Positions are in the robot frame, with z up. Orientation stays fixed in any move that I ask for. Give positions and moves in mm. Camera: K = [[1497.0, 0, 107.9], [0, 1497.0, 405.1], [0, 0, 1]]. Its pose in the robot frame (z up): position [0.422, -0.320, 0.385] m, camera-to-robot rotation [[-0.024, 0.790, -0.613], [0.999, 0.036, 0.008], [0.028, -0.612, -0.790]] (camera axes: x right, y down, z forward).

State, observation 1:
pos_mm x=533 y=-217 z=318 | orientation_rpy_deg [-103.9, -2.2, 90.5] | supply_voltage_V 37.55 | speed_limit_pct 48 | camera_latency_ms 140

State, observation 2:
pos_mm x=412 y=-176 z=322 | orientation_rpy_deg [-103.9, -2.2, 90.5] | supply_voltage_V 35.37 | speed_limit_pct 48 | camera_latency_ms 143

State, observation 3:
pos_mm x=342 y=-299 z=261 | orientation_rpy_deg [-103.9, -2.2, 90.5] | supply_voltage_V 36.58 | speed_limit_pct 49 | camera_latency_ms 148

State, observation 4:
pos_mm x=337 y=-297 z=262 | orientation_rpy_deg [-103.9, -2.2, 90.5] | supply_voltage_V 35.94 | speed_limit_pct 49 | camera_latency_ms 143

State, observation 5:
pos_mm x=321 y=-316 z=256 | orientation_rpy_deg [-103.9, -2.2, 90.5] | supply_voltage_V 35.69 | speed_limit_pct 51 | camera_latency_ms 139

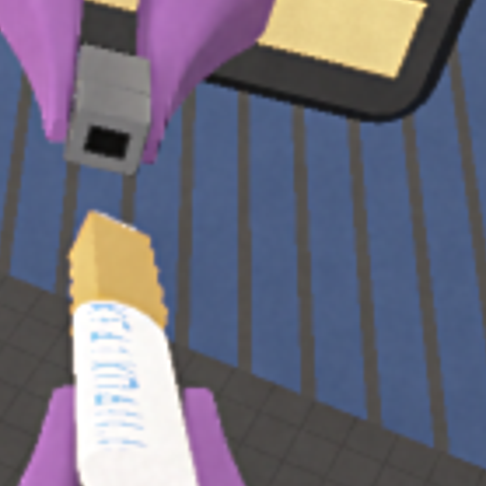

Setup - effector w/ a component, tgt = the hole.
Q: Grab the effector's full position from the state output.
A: x=321 y=-316 z=256
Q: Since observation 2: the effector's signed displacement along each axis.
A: x=-91 y=-140 z=-66
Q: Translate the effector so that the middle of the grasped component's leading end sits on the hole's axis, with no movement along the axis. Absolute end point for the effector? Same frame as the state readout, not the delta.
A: x=320 y=-317 z=259
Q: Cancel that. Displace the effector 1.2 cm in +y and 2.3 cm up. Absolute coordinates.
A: x=321 y=-304 z=279
